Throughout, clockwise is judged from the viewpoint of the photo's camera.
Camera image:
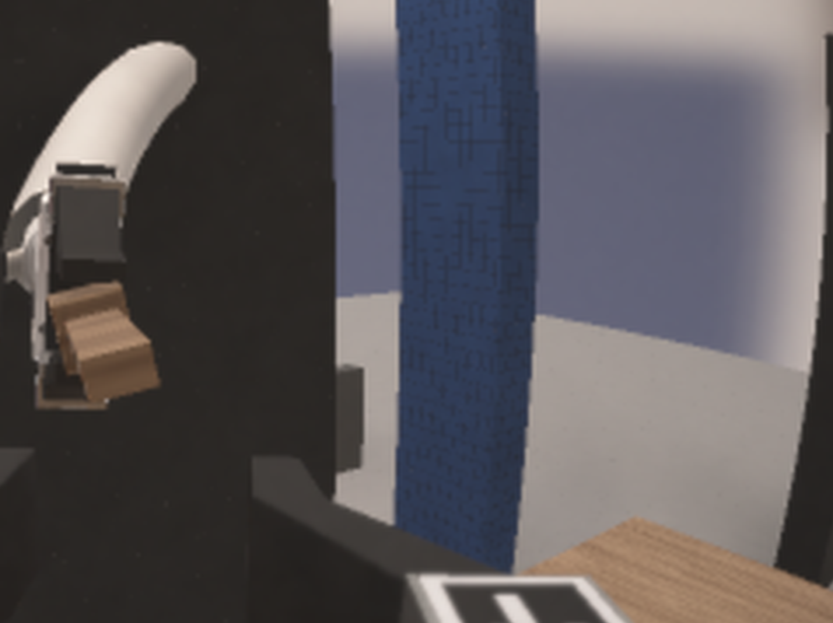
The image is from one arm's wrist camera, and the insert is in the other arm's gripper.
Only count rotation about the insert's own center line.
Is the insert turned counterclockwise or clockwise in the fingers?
Counterclockwise
